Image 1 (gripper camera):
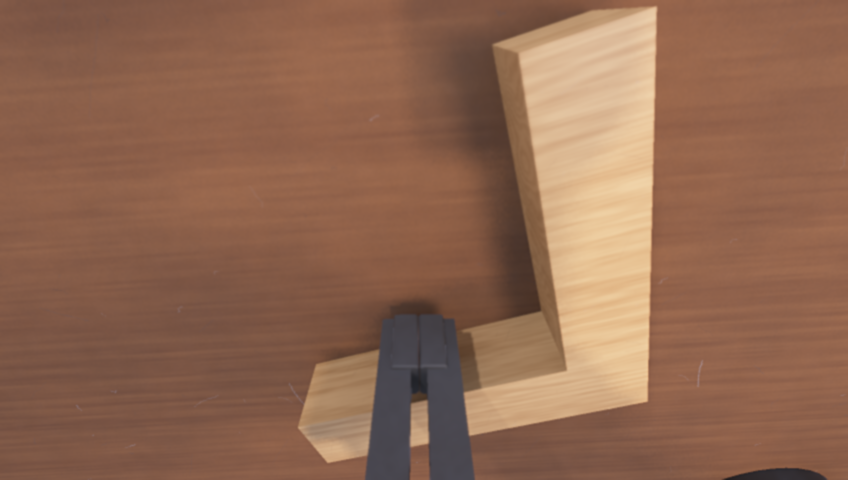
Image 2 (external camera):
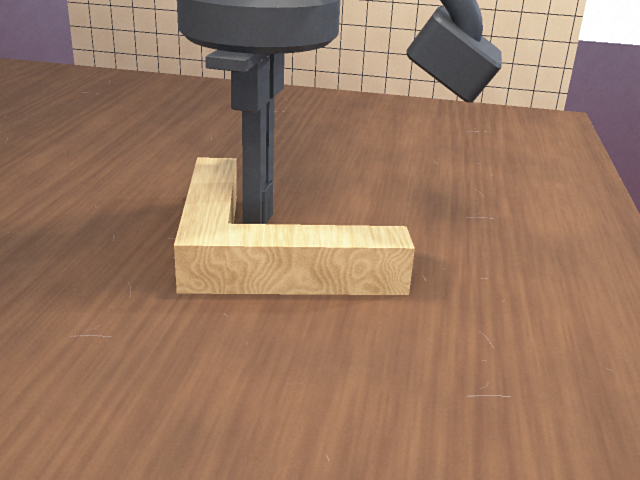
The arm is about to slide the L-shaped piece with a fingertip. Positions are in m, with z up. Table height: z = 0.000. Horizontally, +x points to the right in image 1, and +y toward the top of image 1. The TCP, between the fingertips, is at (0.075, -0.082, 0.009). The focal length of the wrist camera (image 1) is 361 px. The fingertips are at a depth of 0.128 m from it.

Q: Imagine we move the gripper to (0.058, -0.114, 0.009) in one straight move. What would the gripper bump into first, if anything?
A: The L-shaped piece
